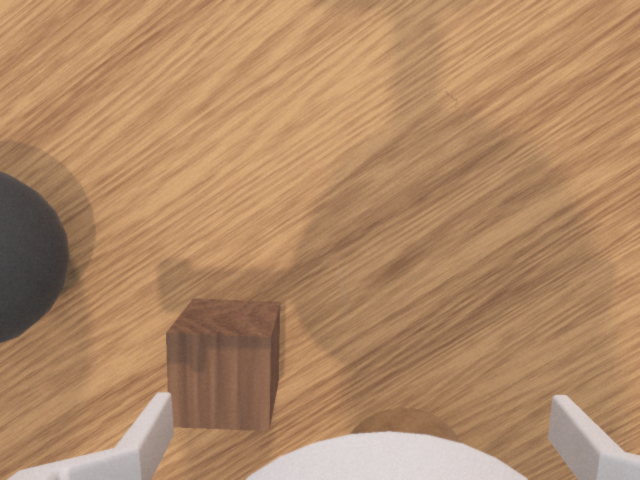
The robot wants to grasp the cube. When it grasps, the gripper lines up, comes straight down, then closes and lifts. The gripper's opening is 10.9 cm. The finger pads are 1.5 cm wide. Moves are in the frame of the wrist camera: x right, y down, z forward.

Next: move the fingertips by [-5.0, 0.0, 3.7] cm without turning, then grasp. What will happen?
It's held firmly, and lifts cleanly.

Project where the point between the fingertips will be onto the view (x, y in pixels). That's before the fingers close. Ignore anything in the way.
[213, 381]
